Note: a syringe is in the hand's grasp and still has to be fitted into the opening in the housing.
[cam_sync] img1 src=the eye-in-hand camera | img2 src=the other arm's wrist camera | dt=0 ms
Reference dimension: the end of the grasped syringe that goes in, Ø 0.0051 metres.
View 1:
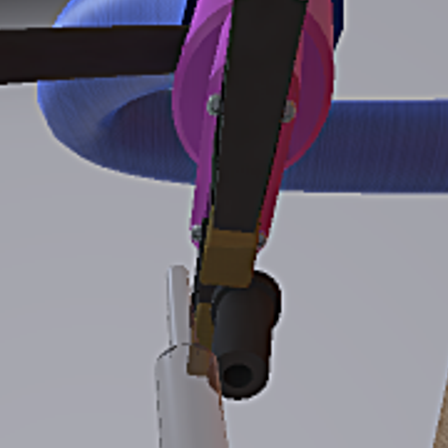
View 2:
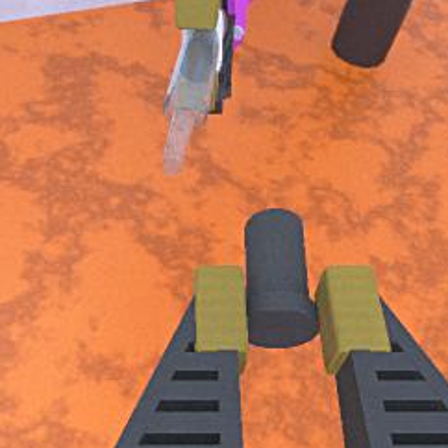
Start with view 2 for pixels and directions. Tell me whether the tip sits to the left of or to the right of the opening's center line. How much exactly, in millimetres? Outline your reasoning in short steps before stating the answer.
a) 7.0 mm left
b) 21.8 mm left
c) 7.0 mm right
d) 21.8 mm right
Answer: Tip at [171, 167], opening at [273, 228]
Gap along the axis ≈ 1.8 mm
Pushed straight in, it lands at [171, 173]
Its miss has a component of 102.8 px to the left
Scale that way ≈ 4.71 px/mm
Offset = 102.8 / 4.71 = 21.8 mm
So: b

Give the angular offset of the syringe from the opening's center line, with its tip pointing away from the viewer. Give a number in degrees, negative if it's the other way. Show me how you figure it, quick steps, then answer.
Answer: Tip at [171, 167]
50 mm back along its center line: [196, 66]
If it were straight, that would be at [184, 28]
The difference has a component of 36.2 px away from the viewer
At about 3.71 px/mm, that's 36.2 / 3.71 = 9.8 mm
Its back end leans asin(9.8 / 50) = 11° that way, so its tip points toward the viewer
So: -11

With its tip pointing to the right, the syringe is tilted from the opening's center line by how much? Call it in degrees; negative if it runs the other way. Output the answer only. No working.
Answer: -3

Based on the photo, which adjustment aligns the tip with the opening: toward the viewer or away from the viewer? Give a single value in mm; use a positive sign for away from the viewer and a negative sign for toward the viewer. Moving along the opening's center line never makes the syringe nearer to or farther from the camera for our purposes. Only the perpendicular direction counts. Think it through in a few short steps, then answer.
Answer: View 2: tip at [171, 167], opening at [273, 228]
View 1: tip at [176, 274], opening at [237, 376]
Let g be the gap along the axis, d the offset away from view 2's camera, and s the offset to the right in view 2
s ≈ -21.8 mm
In view 2 it looks 13.7 mm out along the axis: 0.76 g - 0.64 d - 0.08 s = 13.7
In view 1 it looks -13.4 mm across the axis (right is positive): 0.99 d - 0.13 s = -13.4
Solving: g = 1.9 mm, d = -16.4 mm
So: 16.4

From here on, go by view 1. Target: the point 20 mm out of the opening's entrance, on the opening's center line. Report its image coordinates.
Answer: [230, 443]

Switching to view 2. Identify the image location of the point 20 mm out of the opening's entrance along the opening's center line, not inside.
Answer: [270, 165]

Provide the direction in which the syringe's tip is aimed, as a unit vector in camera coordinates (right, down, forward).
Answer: [-0.10, 0.74, -0.67]

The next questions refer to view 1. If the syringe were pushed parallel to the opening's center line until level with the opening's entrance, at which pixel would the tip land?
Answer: [178, 269]

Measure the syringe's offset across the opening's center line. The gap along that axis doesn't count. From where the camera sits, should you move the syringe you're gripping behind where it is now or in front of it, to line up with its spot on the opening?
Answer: Behind

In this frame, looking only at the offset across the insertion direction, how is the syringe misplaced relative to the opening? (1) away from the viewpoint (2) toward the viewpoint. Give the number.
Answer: 2

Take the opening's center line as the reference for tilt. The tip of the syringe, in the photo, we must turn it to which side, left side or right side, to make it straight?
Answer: right

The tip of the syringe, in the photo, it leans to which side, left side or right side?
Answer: left
